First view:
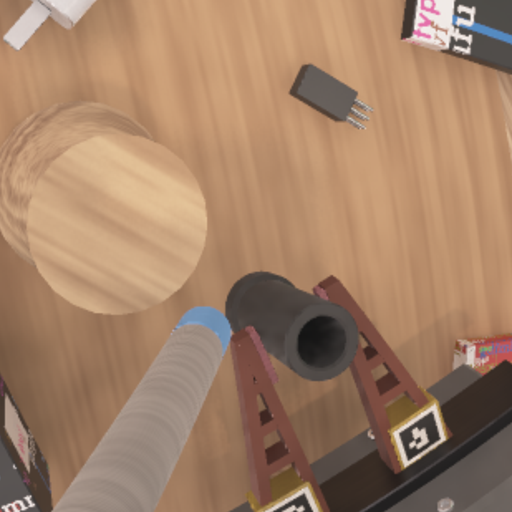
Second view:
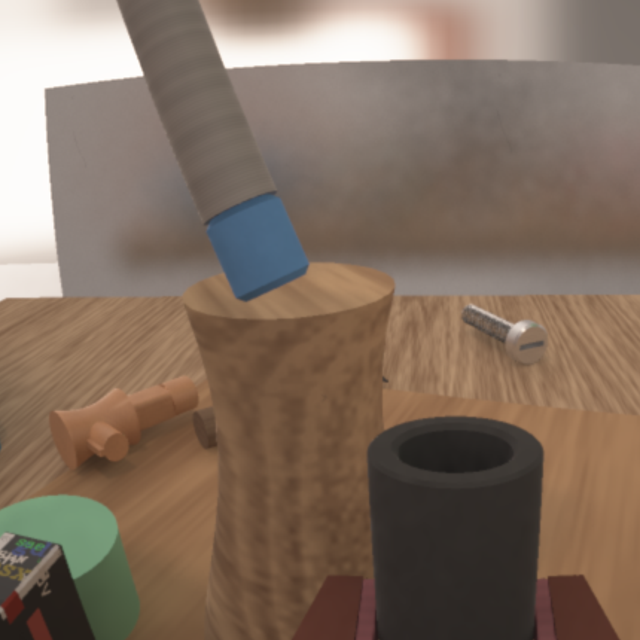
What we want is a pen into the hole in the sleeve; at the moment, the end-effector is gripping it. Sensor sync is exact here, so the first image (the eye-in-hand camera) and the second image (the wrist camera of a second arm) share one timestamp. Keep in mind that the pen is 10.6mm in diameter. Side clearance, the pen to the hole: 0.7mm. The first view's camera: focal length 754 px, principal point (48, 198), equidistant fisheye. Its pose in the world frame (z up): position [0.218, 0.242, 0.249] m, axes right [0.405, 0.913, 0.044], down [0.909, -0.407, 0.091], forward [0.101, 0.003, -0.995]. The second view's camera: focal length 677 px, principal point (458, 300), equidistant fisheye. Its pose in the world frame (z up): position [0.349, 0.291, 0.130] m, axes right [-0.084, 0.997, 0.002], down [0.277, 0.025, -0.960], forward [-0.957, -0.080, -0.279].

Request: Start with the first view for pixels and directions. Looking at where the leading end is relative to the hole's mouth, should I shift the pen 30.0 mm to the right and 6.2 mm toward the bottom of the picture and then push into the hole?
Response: Not yet. Swing the pen's tail end 21° to the right and 9° toward the top of the picture, pivoting on its leading end. Then make that move, and slide it straight in.
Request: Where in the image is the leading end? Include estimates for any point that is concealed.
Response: (205, 330)
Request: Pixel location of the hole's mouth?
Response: (322, 342)
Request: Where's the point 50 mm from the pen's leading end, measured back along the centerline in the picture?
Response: (140, 449)
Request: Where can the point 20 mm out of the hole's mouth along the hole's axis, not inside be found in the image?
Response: (357, 361)
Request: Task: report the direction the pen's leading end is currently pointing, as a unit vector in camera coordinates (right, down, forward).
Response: [0.37, -0.17, 0.91]
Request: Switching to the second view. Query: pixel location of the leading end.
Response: (275, 288)
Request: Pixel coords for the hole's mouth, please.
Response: (455, 445)
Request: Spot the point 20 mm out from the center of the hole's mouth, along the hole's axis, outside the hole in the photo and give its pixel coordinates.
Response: (455, 251)
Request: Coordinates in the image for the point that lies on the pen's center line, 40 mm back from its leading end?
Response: (164, 19)
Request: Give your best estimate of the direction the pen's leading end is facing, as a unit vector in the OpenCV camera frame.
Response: [0.40, 0.91, 0.14]
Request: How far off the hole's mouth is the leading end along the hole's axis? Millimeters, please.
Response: 13.0 mm
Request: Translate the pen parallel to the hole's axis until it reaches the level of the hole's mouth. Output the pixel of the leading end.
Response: (281, 383)
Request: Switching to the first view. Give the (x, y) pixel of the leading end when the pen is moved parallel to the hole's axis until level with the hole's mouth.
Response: (193, 319)
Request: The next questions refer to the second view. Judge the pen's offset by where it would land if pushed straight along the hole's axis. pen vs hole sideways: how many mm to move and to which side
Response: 19.9 mm, right
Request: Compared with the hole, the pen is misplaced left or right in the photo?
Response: Left
